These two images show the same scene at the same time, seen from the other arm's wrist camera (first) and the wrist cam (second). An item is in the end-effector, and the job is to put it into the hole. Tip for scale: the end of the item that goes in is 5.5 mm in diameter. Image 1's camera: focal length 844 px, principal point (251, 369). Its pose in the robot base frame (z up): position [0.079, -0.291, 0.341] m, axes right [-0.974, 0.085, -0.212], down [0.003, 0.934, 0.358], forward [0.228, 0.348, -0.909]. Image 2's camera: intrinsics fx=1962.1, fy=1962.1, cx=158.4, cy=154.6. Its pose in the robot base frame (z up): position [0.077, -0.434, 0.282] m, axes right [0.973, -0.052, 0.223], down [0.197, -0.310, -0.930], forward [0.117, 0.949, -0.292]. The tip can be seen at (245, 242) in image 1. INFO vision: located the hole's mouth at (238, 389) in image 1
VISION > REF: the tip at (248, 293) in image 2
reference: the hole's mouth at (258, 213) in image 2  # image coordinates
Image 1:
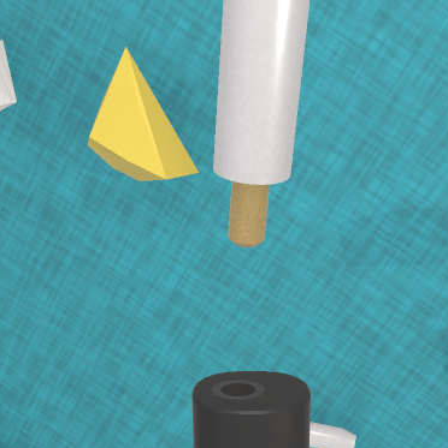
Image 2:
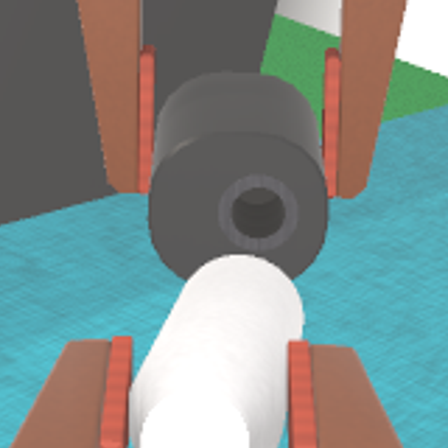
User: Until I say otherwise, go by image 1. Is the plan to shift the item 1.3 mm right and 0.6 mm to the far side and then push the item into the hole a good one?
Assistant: Not yet. That move goes the wrong way. Tilt the item's tail end 5° left and 11° to the far side, pivoting on its tip. Shift the item 1.3 mm left and 0.6 mm to the far side. Then slide it straight in.
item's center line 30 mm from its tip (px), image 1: (263, 32)
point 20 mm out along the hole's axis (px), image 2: (261, 282)
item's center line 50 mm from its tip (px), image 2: (198, 432)
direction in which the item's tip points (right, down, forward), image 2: [0.11, -0.12, 0.99]
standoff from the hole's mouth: 24.3 mm
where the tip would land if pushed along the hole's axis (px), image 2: (246, 207)
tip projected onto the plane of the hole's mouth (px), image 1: (246, 391)

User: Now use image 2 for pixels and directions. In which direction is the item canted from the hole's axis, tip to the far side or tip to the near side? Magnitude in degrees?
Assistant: far side, 11°
